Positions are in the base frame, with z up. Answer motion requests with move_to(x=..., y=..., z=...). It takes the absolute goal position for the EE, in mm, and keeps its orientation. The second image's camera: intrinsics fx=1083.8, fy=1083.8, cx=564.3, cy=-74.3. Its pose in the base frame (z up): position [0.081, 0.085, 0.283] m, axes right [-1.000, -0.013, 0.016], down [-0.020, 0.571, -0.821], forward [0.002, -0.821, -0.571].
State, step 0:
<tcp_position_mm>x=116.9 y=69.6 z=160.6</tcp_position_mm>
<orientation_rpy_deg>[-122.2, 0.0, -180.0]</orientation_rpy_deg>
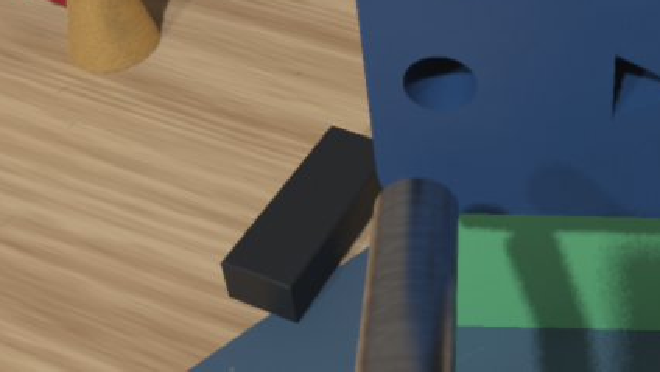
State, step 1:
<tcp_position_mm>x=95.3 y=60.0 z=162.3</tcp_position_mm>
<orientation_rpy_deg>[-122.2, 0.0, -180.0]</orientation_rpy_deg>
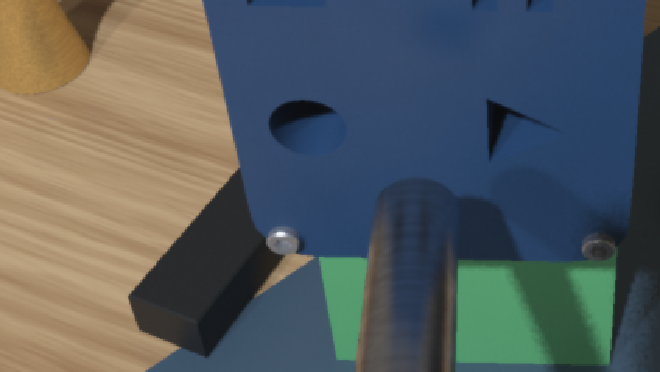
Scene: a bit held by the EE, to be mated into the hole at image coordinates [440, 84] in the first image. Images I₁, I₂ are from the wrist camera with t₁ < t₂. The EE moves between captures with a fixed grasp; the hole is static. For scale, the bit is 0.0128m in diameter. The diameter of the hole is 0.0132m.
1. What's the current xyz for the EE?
x=95.3 y=60.0 z=162.3

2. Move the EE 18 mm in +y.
move_to(x=95.3, y=78.0, z=162.3)
